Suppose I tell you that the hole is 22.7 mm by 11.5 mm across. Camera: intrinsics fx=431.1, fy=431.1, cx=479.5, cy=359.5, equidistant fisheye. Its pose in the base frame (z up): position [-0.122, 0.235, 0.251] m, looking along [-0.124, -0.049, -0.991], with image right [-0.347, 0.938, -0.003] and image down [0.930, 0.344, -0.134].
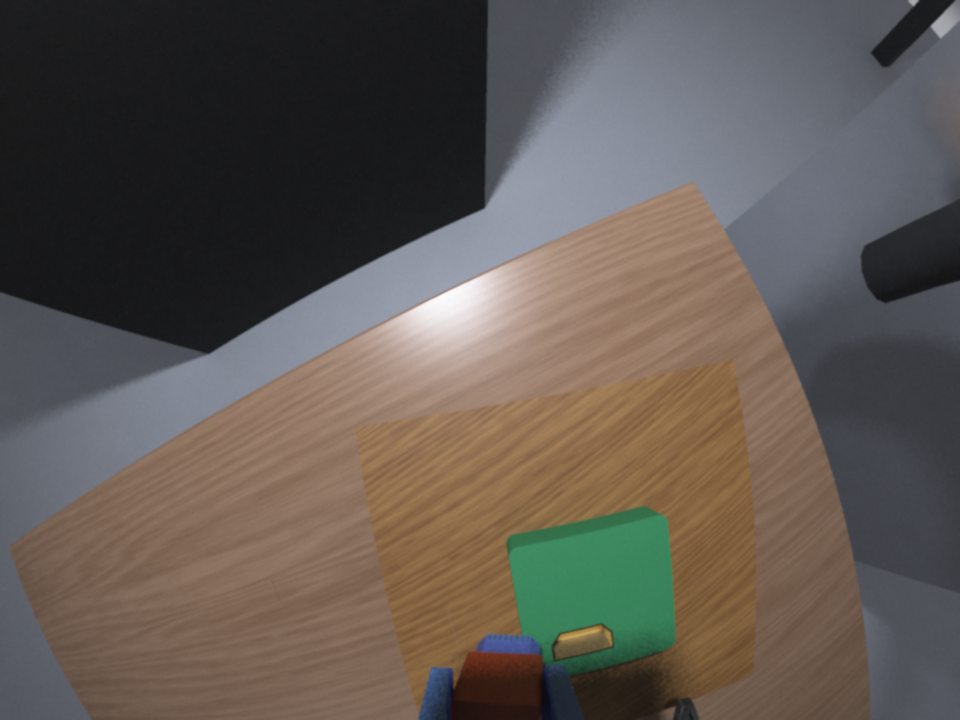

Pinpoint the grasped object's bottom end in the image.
[509, 647]
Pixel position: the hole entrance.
[582, 641]
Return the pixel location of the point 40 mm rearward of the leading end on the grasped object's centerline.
[495, 715]
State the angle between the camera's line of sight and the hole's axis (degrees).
32.7 degrees
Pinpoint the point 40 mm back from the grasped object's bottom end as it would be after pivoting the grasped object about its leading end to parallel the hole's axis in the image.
[517, 714]
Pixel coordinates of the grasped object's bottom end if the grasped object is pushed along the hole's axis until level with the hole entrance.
[507, 636]
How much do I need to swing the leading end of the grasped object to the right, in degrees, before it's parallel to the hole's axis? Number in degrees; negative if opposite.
-8.7
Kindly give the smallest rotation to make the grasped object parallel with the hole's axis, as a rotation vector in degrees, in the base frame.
[-8, -4, 0]
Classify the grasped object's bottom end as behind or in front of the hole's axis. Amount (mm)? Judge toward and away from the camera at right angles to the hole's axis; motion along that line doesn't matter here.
in front, 12.4 mm
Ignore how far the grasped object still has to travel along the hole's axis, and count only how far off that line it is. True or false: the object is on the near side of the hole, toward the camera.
True
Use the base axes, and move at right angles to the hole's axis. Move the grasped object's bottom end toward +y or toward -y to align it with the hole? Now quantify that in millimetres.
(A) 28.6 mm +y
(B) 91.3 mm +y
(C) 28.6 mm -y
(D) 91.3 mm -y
A
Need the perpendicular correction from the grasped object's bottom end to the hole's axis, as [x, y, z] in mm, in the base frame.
[-5.6, 28.6, 0.0]
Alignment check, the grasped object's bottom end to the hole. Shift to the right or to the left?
right
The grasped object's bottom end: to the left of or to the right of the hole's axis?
left
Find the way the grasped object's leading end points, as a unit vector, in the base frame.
[-0.07, 0.14, -0.99]
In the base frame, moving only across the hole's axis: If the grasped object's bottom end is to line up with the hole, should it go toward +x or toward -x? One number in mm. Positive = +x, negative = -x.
-5.6
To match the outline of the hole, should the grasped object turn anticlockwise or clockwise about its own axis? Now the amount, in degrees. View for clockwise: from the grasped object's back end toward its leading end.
anticlockwise, 9.0 degrees
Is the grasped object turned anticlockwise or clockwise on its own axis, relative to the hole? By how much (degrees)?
clockwise, 9.0 degrees
